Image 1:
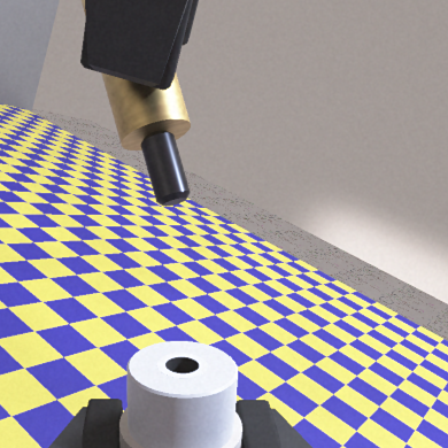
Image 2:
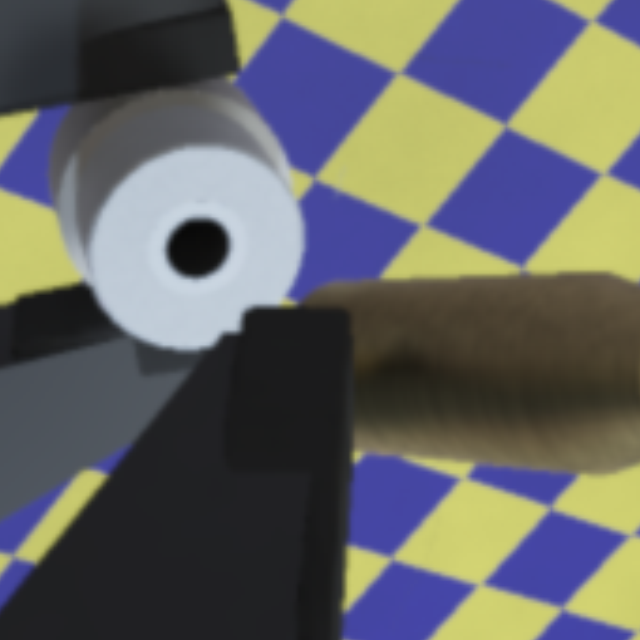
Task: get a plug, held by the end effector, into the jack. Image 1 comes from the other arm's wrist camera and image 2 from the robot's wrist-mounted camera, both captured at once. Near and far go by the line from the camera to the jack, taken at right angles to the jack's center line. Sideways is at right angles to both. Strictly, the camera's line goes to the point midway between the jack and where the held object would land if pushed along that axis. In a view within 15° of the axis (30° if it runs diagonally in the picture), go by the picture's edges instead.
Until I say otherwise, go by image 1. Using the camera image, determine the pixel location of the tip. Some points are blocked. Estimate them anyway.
[174, 202]

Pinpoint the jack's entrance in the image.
[182, 365]

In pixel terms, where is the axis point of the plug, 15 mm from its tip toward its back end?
[149, 111]

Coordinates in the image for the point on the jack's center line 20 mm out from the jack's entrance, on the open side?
[185, 256]

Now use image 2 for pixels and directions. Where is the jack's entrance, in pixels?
[198, 247]

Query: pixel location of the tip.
[260, 362]

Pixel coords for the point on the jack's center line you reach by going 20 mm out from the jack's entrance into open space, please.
[239, 337]

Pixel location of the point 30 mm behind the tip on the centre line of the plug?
[524, 369]

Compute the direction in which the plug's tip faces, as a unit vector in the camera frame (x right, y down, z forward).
[-0.61, 0.17, 0.77]

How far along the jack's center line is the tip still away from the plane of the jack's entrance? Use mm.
28.7 mm

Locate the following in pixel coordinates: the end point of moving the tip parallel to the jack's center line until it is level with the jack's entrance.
[196, 227]

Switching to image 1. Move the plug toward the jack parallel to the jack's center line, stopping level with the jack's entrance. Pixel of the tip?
[171, 364]

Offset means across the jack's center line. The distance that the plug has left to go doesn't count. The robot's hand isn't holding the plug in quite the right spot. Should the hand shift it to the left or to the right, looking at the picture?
It should shift it to the right.

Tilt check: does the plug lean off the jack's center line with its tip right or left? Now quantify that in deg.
right, 17°

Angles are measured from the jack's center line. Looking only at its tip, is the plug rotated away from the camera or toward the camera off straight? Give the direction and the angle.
Toward the camera, 24°

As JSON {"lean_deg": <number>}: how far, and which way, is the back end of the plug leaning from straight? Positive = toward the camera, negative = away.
{"lean_deg": -24}
